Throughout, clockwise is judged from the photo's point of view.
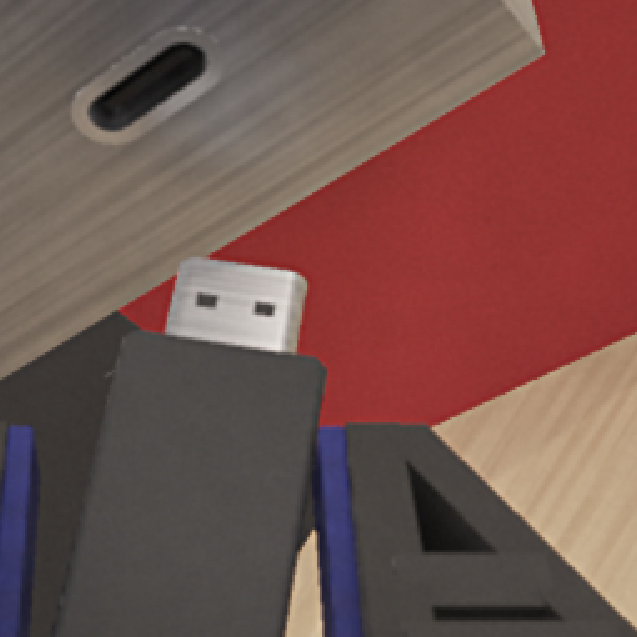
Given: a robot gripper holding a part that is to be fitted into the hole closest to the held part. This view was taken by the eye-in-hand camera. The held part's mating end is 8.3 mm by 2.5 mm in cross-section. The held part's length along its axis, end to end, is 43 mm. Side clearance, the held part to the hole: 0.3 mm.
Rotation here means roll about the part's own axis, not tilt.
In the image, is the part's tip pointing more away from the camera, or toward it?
away
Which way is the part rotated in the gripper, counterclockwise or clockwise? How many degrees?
counterclockwise, 1°
